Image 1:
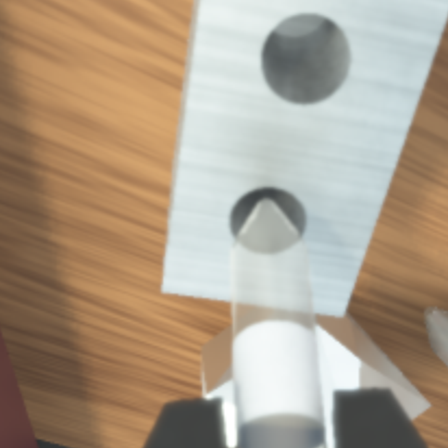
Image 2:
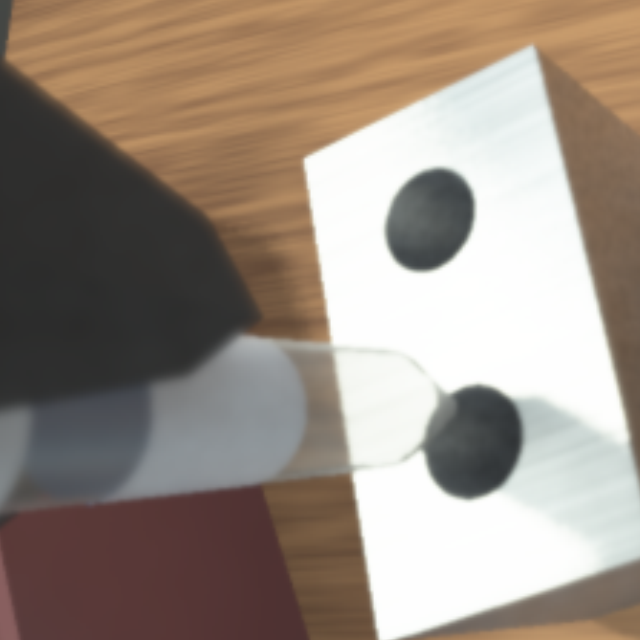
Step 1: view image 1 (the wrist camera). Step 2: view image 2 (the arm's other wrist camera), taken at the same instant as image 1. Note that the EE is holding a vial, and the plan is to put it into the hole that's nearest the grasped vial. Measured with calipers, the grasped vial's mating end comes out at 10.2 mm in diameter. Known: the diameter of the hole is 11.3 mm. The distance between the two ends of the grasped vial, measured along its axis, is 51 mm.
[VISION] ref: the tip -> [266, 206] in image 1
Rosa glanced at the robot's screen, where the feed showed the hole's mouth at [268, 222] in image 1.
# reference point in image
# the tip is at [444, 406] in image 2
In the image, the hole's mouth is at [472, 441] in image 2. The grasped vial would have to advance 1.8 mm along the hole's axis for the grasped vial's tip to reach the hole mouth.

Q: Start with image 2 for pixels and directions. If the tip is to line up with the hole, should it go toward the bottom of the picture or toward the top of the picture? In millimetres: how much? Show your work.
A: Tip at [444, 406], hole at [472, 441]
Gap along the axis ≈ 1.8 mm
Pushed straight in, it lands at [456, 409]
Its miss has a component of 28.3 px toward the top of the picture
Scale that way ≈ 10.66 px/mm
Offset = 28.3 / 10.66 = 2.7 mm
So: down, 2.7 mm
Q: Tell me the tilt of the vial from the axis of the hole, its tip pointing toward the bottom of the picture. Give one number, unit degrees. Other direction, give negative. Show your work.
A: Tip at [444, 406]
30 mm back along its center line: [188, 411]
If it were straight, that would be at [161, 343]
The difference has a component of 61.9 px toward the bottom of the picture
At about 15.36 px/mm, that's 61.9 / 15.36 = 4.0 mm
Its back end leans asin(4.0 / 30) = 8° that way, so its tip points toward the top of the picture
So: -8
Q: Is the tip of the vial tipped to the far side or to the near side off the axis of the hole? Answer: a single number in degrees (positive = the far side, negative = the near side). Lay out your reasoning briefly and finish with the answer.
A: Tip at [444, 406]
30 mm back along its center line: [188, 411]
If it were straight, that would be at [161, 343]
The difference has a component of 38.0 px to the near side
At about 10.98 px/mm, that's 38.0 / 10.98 = 3.5 mm
Its back end leans asin(3.5 / 30) = 7° that way, so its tip points to the far side
So: 7
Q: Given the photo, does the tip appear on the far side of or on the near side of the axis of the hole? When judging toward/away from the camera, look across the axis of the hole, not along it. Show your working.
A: Image 2: tip at [444, 406], hole at [472, 441]
Image 1: tip at [266, 206], hole at [268, 222]
Let g be the gap along the axis, d the offset away from image 2's camera, and s the offset downward in image 2
s ≈ -2.7 mm
In image 2 it looks 3.1 mm out along the axis: 0.59 g + 0.81 d + 0.02 s = 3.1
In image 1 it looks -2.1 mm out along the axis: 0.54 g - 0.58 d + 0.61 s = -2.1
Solving: g = 1.9 mm, d = 2.5 mm
So: far side
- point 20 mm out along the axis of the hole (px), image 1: [274, 309]
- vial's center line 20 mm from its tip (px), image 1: [273, 315]
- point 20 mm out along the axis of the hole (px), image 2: [313, 412]
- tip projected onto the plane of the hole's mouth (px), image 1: [265, 199]
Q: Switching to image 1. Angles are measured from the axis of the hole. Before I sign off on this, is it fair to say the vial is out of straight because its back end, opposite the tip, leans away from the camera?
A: Yes
